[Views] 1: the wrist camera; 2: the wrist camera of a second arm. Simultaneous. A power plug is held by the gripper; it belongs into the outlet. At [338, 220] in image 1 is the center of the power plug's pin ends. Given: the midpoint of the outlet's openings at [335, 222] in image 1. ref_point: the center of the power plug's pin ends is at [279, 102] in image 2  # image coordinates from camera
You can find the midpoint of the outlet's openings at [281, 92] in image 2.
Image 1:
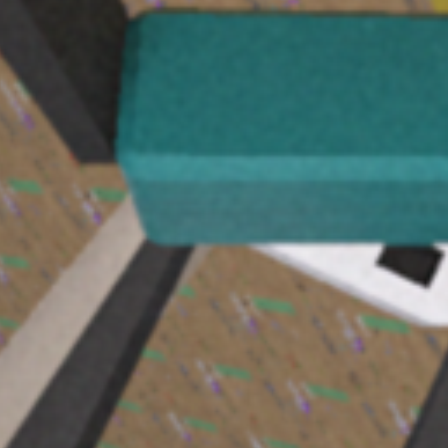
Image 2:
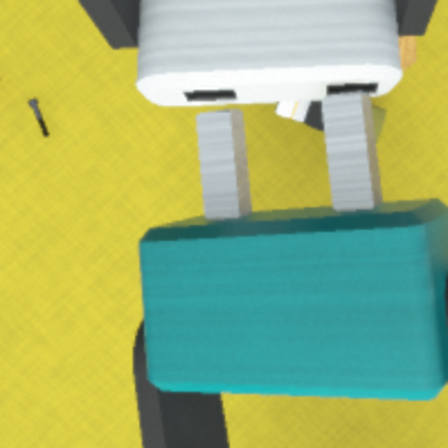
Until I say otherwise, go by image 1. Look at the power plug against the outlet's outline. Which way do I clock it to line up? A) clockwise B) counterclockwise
A
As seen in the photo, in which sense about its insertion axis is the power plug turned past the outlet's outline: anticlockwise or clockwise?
anticlockwise
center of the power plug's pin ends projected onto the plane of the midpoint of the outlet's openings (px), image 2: [279, 92]
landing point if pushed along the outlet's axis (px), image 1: [338, 221]
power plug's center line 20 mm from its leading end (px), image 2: [293, 235]
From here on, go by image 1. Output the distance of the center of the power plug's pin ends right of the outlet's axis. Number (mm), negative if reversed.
0
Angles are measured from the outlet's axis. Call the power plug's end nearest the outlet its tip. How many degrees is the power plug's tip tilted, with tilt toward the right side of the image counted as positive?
-2.5°
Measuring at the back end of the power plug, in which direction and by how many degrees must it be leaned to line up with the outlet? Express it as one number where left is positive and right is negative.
+2.5°
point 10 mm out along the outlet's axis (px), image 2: [283, 155]
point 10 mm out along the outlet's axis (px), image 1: [334, 215]
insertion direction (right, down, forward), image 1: [-0.05, 0.18, 0.98]
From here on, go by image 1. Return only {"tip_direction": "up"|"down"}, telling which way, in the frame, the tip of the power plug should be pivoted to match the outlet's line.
{"tip_direction": "up"}
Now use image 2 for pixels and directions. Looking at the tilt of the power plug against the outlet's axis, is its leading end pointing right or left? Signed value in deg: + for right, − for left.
-4.0
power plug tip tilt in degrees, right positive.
-4.0
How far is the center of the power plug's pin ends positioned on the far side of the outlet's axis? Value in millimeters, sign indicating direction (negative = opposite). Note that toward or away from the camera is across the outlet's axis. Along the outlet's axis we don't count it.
0
